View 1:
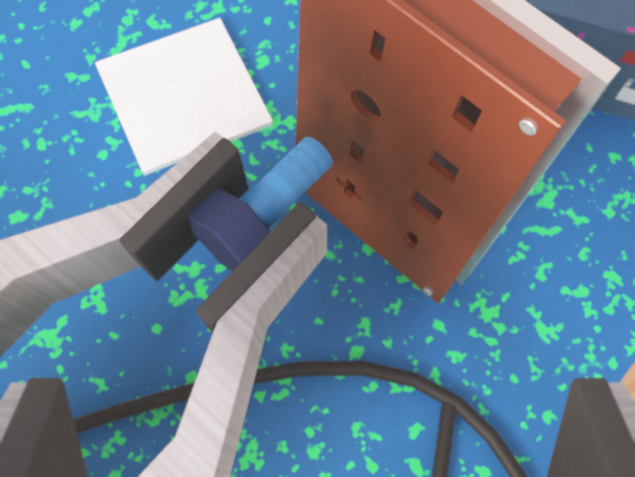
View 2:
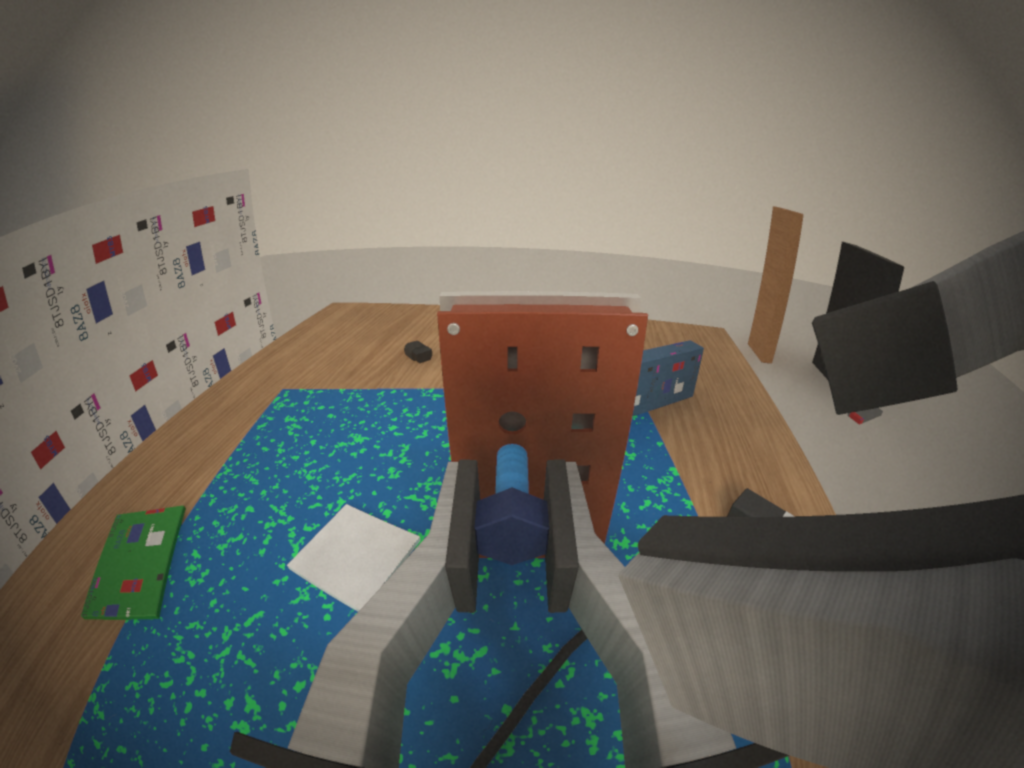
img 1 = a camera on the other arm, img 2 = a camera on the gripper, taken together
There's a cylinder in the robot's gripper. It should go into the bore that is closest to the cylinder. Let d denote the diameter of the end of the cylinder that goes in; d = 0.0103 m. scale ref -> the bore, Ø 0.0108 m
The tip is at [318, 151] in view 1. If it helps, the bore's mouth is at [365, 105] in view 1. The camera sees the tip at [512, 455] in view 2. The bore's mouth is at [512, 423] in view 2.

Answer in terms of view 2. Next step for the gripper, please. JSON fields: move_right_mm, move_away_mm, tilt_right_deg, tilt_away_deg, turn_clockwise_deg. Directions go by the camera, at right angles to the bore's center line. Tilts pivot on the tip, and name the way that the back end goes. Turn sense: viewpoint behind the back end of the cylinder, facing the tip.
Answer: {"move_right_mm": 0.1, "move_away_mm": 0.0, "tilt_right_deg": 0, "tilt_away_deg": 0, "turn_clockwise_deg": 0}
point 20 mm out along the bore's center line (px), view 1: [317, 153]
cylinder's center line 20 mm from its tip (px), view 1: [266, 202]
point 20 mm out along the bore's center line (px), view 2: [512, 456]
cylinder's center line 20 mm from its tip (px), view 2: [512, 497]
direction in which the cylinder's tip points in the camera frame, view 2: [0.00, -0.50, 0.87]
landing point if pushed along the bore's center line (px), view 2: [512, 423]
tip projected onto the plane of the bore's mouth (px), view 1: [365, 105]
